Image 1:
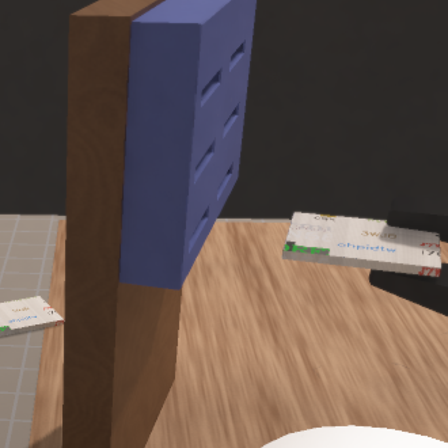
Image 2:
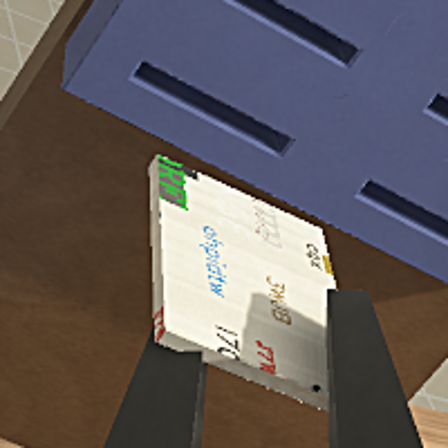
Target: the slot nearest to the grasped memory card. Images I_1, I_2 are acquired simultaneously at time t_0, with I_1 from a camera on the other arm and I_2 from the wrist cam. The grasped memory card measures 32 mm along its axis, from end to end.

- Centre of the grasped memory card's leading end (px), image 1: (287, 234)
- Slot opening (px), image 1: (199, 228)
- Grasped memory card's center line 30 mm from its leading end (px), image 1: (429, 249)
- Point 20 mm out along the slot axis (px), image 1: (286, 237)
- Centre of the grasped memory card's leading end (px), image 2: (237, 197)
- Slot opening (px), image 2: (213, 110)
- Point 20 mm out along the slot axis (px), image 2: (223, 190)
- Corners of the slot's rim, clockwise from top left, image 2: (143, 62), (291, 140), (280, 155), (132, 78)
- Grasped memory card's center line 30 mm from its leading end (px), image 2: (261, 364)
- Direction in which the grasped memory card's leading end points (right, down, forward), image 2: [-0.08, -0.43, 0.90]
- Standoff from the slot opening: 20 mm
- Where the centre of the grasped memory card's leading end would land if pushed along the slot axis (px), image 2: (224, 116)
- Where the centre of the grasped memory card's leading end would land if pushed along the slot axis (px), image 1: (200, 225)
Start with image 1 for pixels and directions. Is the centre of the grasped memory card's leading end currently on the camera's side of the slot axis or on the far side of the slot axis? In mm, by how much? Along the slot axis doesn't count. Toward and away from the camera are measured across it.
Far side, 2 mm
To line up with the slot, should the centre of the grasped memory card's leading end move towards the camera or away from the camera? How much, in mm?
Towards, 2 mm
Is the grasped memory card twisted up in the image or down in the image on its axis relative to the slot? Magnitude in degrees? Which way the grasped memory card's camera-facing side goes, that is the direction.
Down, 2 deg
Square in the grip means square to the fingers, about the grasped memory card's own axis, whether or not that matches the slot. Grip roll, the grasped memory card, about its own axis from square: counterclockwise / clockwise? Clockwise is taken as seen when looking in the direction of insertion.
Clockwise
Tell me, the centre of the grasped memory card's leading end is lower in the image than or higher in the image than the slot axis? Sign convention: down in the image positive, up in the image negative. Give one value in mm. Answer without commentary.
-1
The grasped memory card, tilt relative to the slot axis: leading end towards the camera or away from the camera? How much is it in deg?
0 deg
